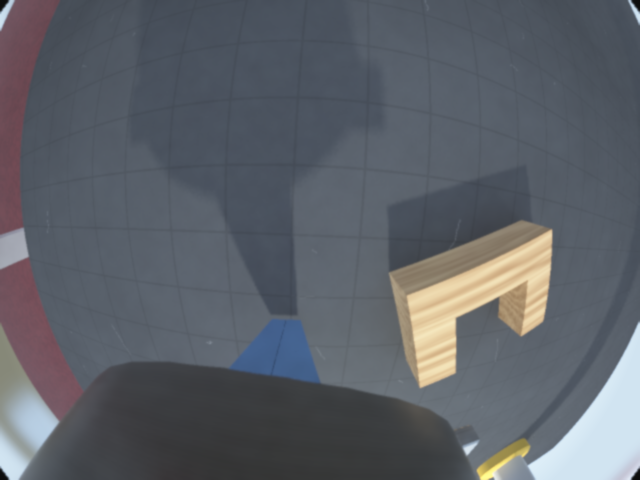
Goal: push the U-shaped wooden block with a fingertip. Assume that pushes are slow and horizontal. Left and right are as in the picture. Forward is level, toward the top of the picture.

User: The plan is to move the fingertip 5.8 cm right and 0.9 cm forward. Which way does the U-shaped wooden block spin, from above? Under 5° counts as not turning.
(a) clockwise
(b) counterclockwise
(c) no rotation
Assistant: c

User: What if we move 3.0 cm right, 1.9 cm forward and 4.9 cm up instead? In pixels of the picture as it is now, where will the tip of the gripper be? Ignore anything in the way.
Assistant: [395, 376]
